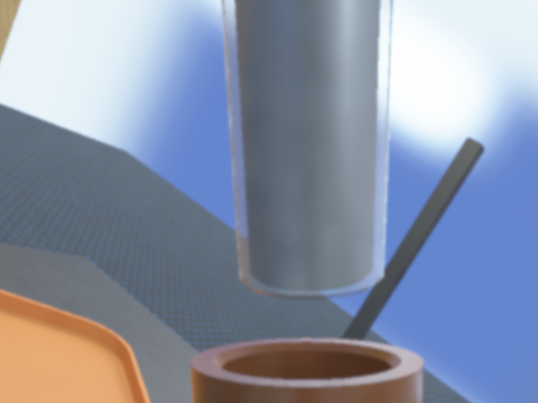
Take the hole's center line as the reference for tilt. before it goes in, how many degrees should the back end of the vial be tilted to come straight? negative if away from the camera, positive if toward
-11°
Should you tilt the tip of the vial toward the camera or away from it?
toward
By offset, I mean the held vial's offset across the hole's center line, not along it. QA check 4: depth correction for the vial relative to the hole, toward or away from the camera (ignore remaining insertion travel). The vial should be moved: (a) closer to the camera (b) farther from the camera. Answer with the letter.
a
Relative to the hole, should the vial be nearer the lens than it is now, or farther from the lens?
Nearer
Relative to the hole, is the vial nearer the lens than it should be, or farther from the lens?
Farther
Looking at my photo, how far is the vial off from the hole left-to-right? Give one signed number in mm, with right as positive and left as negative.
+1 mm
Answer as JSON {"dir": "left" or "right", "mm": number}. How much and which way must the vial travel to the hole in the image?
{"dir": "left", "mm": 1}
